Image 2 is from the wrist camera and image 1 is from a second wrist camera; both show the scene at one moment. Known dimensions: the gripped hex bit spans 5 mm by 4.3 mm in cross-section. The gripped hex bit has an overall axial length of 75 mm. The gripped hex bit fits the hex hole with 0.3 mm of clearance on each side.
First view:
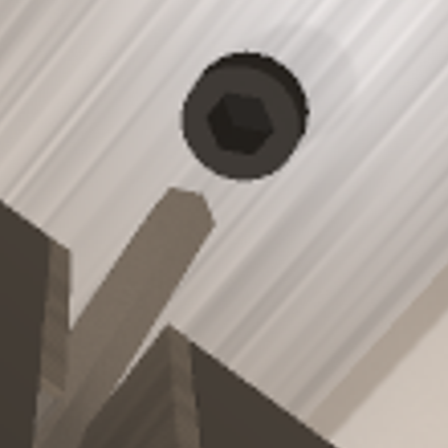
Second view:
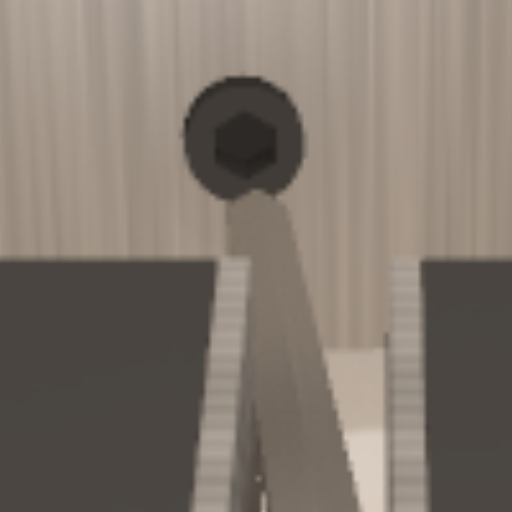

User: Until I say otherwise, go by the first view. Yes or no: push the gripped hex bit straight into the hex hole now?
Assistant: Yes. It's lined up and straight, so guide it straight in.
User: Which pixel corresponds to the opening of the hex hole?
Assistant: (240, 123)
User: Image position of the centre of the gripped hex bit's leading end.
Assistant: (183, 215)
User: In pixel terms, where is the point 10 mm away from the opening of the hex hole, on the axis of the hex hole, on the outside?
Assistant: (213, 164)
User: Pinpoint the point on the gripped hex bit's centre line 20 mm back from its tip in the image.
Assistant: (118, 318)
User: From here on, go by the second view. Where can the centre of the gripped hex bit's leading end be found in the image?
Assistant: (256, 220)
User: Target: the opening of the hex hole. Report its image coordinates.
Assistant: (245, 145)
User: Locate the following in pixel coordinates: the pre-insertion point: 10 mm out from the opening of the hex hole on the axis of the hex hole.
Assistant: (251, 176)
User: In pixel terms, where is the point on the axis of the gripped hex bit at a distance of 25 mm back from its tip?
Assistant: (277, 331)
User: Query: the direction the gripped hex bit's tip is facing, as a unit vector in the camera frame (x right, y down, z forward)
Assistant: [-0.10, -0.36, 0.93]
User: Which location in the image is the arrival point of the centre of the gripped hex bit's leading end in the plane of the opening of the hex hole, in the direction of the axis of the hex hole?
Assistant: (242, 148)
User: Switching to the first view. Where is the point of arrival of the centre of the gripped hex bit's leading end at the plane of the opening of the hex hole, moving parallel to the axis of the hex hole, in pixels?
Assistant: (243, 123)
